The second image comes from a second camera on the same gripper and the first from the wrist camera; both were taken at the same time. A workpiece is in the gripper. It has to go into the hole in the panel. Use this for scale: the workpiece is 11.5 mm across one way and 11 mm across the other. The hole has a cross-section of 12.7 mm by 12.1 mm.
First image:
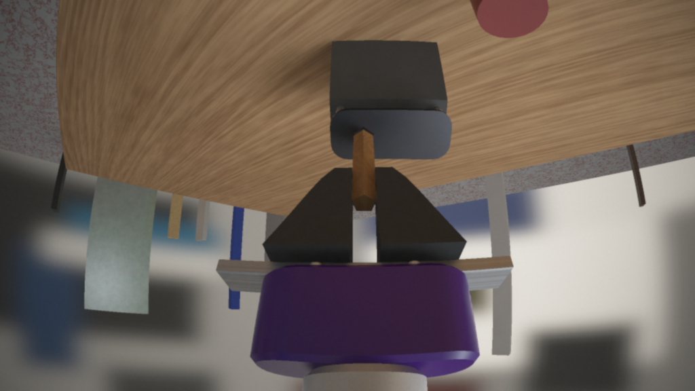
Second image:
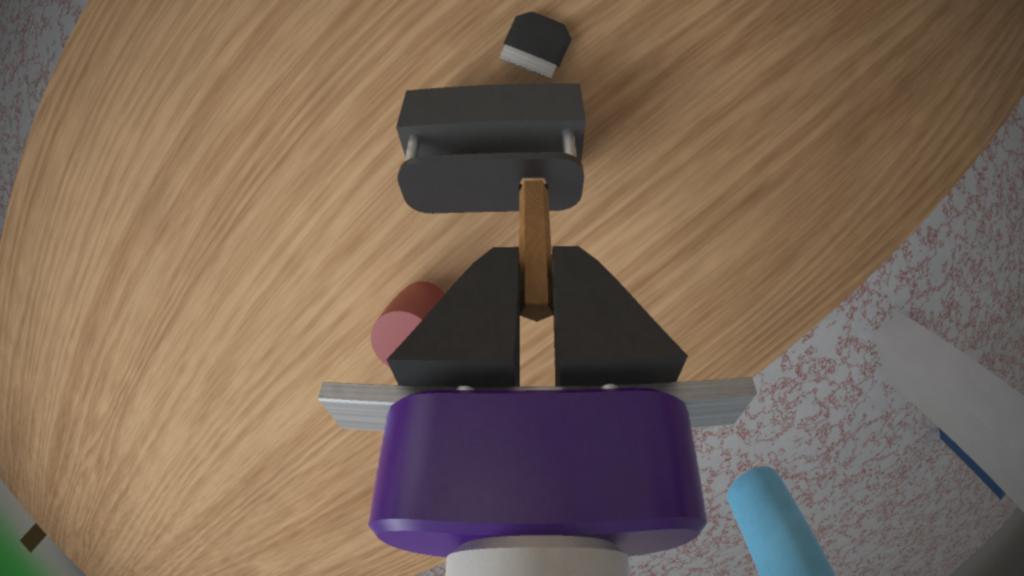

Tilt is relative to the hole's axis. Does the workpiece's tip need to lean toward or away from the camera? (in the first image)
It needs to lean away from the camera.
